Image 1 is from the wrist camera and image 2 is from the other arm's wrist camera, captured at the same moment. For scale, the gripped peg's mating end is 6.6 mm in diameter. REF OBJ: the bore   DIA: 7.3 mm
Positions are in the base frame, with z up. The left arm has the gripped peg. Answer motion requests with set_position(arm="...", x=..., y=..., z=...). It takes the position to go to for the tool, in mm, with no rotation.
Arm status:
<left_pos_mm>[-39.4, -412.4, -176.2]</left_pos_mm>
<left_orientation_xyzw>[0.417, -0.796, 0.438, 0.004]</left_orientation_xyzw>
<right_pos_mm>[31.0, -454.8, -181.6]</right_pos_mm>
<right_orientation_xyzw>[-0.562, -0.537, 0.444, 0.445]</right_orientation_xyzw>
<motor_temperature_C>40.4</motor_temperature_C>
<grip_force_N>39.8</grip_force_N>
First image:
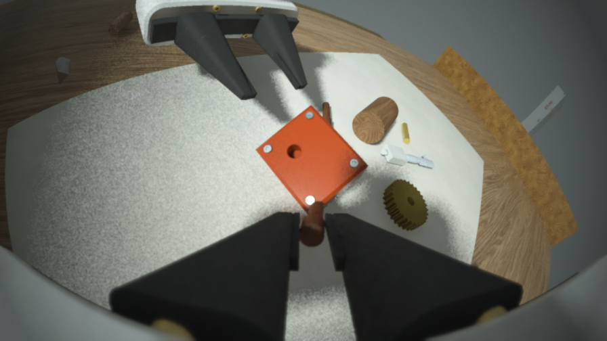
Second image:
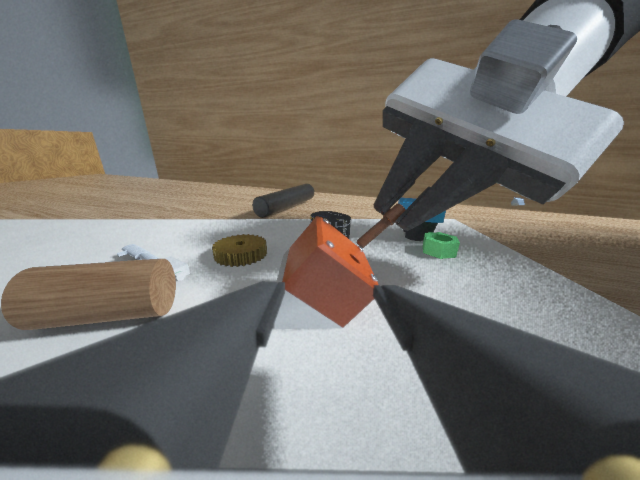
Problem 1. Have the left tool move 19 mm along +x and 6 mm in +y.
set_position(arm="left", x=-20.4, y=-406.4, z=-176.2)

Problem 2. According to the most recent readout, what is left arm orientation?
[0.417, -0.796, 0.438, 0.004]
